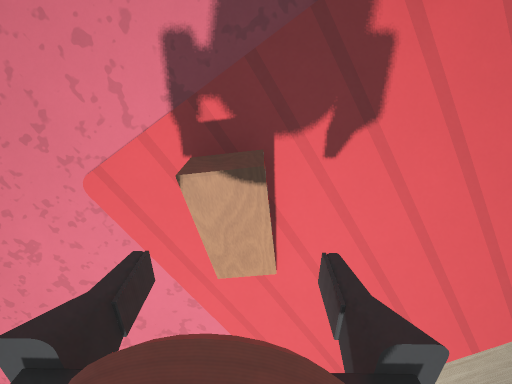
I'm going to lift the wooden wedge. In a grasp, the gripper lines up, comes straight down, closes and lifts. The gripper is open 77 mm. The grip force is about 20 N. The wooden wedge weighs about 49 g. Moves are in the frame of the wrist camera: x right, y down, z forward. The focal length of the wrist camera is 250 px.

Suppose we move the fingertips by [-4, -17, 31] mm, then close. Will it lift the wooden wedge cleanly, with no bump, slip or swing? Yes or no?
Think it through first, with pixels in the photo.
Open fingertips: [166, 221] and [298, 223]
Their height above the table: 28 mm
Way in: clear.
Between the pads: nothing. They close 2 mm short of it.
Answer: No
